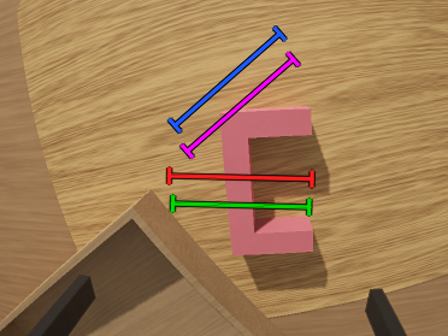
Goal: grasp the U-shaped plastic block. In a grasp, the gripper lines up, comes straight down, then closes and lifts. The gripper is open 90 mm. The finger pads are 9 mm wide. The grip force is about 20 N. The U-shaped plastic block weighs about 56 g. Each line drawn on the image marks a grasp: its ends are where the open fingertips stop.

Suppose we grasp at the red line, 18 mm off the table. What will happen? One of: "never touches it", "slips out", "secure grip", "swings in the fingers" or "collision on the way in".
secure grip
